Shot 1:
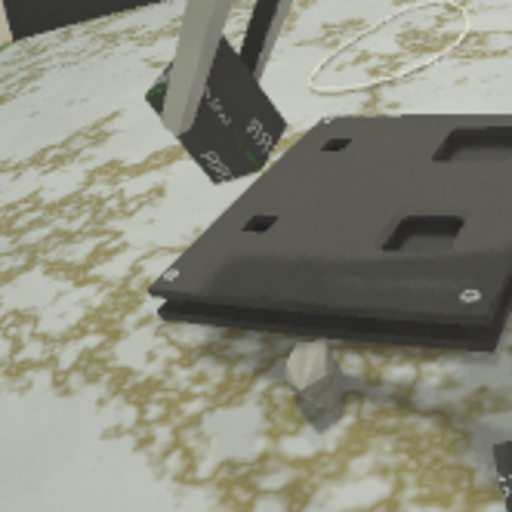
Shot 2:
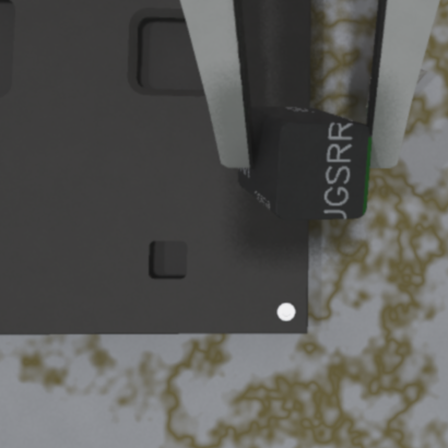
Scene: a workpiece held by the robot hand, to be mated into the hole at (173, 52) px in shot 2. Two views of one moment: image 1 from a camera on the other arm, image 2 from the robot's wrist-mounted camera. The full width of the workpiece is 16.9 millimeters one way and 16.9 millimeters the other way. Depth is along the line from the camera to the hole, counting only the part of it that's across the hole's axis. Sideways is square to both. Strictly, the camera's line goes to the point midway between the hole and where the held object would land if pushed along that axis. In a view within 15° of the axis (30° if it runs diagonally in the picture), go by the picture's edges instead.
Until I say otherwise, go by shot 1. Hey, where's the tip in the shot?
(250, 153)

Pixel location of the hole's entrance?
(423, 229)

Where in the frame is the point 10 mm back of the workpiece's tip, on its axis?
(226, 122)

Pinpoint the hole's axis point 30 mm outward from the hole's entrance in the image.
(402, 125)

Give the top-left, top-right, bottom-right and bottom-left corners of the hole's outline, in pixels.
(403, 210), (466, 212), (444, 249), (378, 246)

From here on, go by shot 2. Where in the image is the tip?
(279, 147)

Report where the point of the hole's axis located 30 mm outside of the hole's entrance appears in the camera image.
(158, 18)

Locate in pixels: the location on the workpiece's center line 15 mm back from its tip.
(302, 160)

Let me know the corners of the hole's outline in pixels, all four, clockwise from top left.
(137, 14), (211, 17), (209, 89), (135, 87)

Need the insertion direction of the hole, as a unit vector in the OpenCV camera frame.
[-0.09, 0.09, 0.99]

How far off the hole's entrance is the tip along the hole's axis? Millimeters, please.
35 mm

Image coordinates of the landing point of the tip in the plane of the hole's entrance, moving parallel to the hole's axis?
(274, 163)

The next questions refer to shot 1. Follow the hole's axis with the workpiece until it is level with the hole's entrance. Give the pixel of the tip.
(288, 279)

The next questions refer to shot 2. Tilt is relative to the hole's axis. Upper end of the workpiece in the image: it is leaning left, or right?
right

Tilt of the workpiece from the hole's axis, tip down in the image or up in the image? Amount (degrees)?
15 degrees up

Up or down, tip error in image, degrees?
Up 15°

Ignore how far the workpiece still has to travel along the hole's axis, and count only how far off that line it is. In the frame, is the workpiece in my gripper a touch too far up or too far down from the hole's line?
down

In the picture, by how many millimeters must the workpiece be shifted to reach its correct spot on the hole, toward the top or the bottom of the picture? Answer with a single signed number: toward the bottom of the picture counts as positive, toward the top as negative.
-28 mm
